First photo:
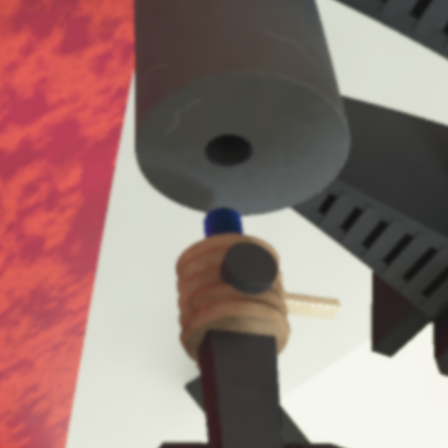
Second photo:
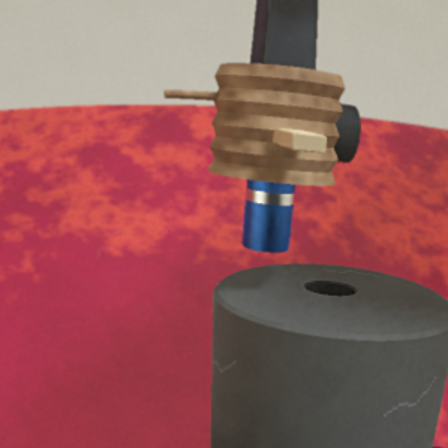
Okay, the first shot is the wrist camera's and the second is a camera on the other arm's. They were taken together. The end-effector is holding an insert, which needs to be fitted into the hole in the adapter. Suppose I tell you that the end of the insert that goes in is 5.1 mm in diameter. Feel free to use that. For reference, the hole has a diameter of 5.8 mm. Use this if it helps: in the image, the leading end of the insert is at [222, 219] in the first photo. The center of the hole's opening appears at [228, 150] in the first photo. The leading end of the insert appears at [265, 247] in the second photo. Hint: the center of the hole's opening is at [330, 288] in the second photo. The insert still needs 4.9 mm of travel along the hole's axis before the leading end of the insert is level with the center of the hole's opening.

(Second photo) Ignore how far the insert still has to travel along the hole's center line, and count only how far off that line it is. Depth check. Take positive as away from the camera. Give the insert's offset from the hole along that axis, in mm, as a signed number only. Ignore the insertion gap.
-3.1
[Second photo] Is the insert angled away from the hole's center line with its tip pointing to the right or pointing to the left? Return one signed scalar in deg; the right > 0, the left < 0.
-3
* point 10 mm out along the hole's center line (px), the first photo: [234, 211]
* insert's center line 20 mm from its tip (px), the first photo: [236, 349]
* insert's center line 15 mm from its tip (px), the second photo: [277, 109]
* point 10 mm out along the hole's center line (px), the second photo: [336, 202]
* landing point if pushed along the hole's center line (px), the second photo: [263, 290]
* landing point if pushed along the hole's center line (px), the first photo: [220, 191]
